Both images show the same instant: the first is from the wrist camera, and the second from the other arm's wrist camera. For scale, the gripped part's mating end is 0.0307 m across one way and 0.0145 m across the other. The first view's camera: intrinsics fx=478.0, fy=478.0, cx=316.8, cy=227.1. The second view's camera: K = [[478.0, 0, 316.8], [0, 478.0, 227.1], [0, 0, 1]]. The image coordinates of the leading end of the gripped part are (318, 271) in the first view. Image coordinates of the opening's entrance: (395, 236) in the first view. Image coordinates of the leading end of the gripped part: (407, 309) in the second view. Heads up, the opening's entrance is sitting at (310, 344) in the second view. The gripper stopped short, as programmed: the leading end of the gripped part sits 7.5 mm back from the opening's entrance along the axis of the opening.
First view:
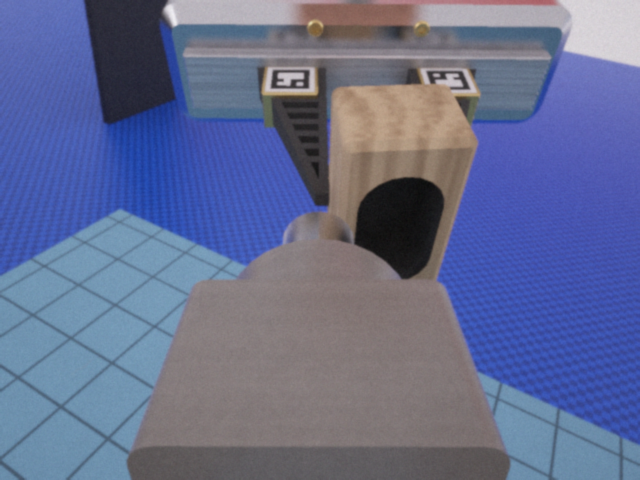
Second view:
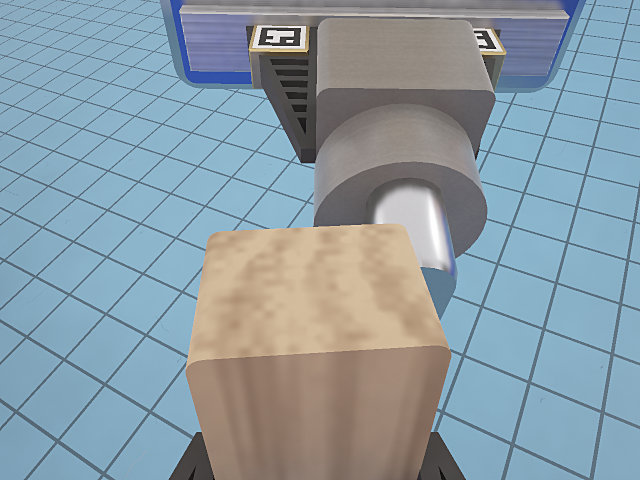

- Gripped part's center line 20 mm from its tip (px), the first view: (318, 336)
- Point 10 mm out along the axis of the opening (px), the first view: (405, 271)
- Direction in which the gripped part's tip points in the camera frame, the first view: [0.00, -0.50, 0.86]
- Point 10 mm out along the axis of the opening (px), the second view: (306, 300)
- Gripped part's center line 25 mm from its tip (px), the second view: (395, 203)
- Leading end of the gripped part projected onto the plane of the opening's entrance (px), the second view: (417, 342)
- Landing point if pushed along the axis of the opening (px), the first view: (315, 245)
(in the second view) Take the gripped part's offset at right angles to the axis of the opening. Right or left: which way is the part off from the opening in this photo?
It's off to the right.
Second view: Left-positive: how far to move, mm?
18 mm
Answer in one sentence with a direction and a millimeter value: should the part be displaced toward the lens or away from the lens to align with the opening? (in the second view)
It should be displaced 5 mm toward the lens.
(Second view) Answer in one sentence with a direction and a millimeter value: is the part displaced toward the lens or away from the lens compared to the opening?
It is displaced 5 mm away from the lens.
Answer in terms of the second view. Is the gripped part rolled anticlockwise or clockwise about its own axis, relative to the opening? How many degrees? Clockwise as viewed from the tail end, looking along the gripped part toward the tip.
0 deg
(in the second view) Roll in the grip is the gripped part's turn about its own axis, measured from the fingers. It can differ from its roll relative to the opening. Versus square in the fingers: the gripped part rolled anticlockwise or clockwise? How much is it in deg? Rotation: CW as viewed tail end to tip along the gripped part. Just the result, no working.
0 deg
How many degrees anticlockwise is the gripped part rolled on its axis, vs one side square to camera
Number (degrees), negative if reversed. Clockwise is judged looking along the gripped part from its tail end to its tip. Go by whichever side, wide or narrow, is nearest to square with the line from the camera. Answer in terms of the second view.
12
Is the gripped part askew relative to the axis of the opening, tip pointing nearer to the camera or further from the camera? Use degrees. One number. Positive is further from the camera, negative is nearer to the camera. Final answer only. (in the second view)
15
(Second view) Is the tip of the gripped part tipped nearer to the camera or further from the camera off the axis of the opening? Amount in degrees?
15 deg further
